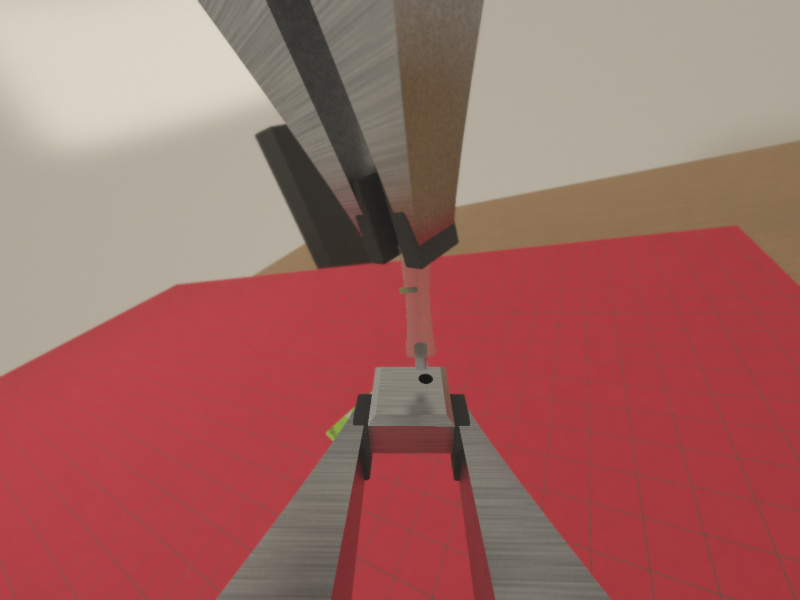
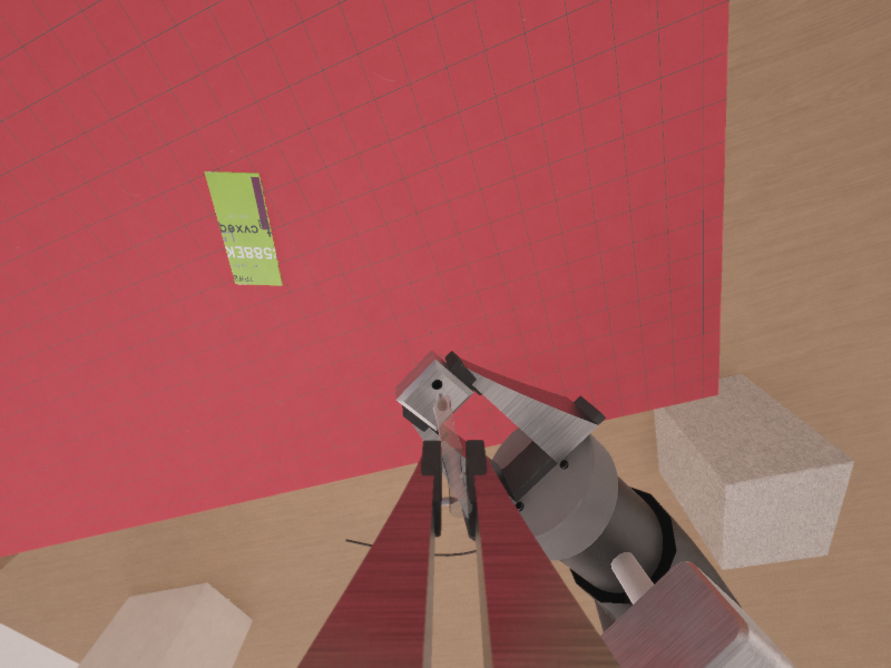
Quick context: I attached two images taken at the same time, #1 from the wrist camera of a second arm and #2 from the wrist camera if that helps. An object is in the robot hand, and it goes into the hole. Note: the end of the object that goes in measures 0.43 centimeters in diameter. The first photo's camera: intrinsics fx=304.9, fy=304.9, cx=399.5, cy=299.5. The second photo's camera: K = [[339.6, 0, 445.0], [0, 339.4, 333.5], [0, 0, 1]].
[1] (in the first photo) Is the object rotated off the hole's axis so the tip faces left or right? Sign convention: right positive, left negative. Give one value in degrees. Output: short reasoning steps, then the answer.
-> Tip at [421, 366]
30 mm back along its center line: [417, 286]
If it were straight, that would be at [422, 288]
The difference has a component of 5.7 px left
At about 3.35 px/mm, that's 5.7 / 3.35 = 1.7 mm
Its rear end leans asin(1.7 / 30) = 3° that way, so its tip points right
So: +3
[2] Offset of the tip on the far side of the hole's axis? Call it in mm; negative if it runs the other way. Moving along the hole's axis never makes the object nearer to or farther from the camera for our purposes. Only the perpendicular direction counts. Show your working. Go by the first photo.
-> The first photo: tip at [421, 366], hole at [425, 378]
The second photo: tip at [440, 397], hole at [437, 384]
Let g be the gap along the axis, d the offset away from the first photo's camera, and s the offset to the right in the first photo
s ≈ -1.5 mm
In the first photo it looks 3.9 mm out along the axis: 0.73 g + 0.69 d + 0.01 s = 3.9
In the second photo it looks 5.9 mm out along the axis: 0.45 g - 0.81 d - 0.38 s = 5.9
Solving: g = 7.6 mm, d = -2.4 mm
So: -2.4
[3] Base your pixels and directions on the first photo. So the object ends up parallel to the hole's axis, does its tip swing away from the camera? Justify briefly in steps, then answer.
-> Tip at [421, 366]
30 mm back along its center line: [417, 286]
If it were straight, that would be at [422, 288]
The difference has a component of 2.2 px away from the camera
At about 1.5 px/mm, that's 2.2 / 1.5 = 1.5 mm
Its rear end leans asin(1.5 / 30) = 3° that way, so its tip points towards the camera
So: Yes
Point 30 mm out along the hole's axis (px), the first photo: [427, 307]
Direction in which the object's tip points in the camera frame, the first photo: [0.08, 0.90, 0.43]
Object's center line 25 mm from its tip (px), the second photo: [446, 427]
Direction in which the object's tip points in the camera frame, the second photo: [-0.10, -0.29, 0.95]
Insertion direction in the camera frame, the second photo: [-0.17, -0.29, 0.94]
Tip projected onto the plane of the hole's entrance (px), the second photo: [438, 389]
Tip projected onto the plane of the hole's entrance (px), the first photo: [421, 383]
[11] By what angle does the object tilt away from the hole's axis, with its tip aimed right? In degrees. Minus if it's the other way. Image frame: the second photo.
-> +4
